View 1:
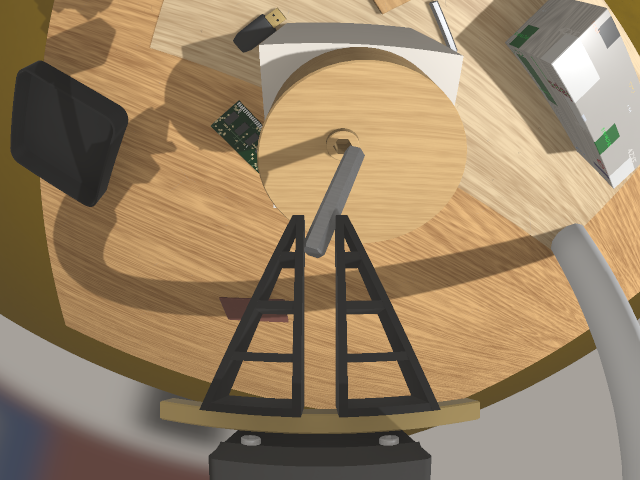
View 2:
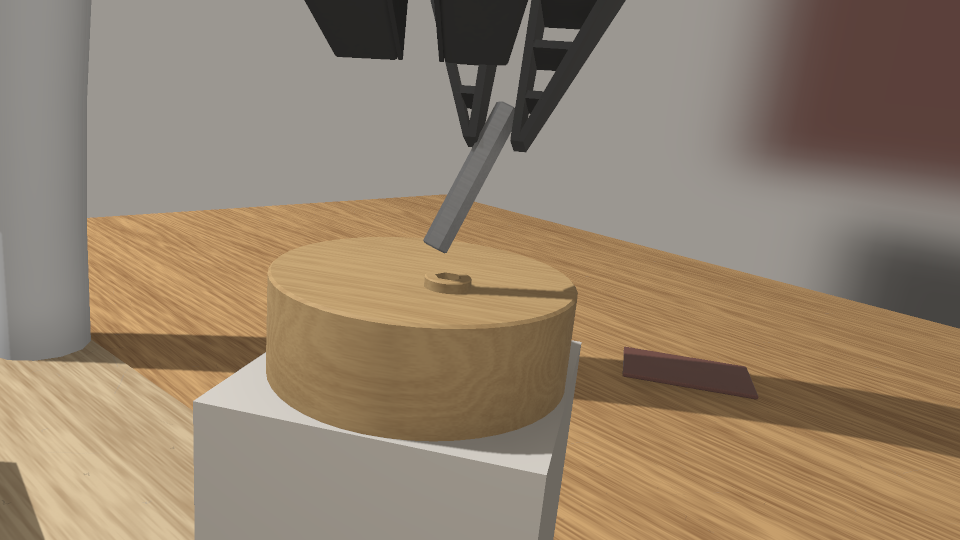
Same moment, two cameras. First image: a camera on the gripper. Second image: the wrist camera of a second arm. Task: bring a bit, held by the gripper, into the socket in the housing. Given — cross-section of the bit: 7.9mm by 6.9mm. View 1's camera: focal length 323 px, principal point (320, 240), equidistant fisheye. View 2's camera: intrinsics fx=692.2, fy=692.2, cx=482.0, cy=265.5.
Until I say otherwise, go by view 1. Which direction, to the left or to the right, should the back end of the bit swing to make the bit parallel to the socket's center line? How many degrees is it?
21.6° right

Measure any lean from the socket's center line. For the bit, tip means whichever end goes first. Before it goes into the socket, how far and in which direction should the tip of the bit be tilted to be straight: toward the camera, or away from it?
14.5° away from the camera

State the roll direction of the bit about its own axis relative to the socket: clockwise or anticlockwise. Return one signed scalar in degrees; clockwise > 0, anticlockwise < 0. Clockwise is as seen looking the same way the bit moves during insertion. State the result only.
0.0

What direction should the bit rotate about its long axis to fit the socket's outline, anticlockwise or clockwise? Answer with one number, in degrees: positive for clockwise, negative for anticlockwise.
0.0
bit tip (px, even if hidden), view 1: (355, 152)
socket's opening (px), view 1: (342, 146)
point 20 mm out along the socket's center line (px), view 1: (344, 171)
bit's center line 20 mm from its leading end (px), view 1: (339, 190)
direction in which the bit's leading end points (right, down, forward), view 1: [0.35, -0.82, 0.45]
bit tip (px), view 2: (434, 247)
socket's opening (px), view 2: (448, 276)
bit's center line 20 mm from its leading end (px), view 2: (466, 186)
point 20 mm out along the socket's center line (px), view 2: (454, 209)
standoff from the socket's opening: 8 mm
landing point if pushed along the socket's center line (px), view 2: (431, 275)
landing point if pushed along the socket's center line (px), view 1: (354, 142)

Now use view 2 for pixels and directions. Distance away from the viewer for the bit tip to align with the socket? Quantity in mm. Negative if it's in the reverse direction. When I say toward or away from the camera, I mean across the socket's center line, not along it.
1
